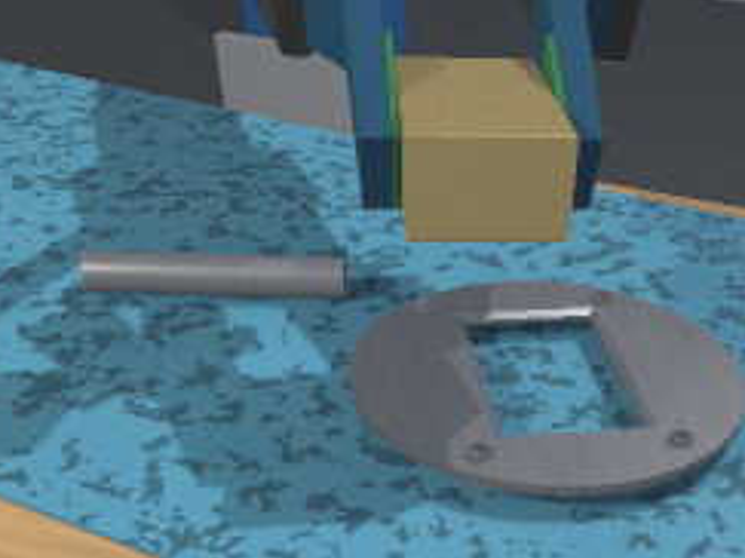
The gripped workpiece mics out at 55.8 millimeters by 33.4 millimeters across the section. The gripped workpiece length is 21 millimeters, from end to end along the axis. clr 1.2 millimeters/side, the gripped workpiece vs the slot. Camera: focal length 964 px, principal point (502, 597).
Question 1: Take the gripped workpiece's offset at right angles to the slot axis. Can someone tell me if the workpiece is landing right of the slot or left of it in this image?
It's landing left of it.
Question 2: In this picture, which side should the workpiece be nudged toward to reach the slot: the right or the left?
It should be nudged toward the right.
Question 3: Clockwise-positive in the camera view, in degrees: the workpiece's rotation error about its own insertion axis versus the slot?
3°
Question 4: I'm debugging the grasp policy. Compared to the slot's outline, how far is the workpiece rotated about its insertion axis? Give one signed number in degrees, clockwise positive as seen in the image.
3°
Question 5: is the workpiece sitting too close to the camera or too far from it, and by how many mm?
too close to the camera, 3.6 mm
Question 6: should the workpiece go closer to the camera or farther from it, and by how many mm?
farther from the camera, 3.6 mm
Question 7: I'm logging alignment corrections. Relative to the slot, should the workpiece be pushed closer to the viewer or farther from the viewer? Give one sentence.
It should be pushed farther from the viewer.
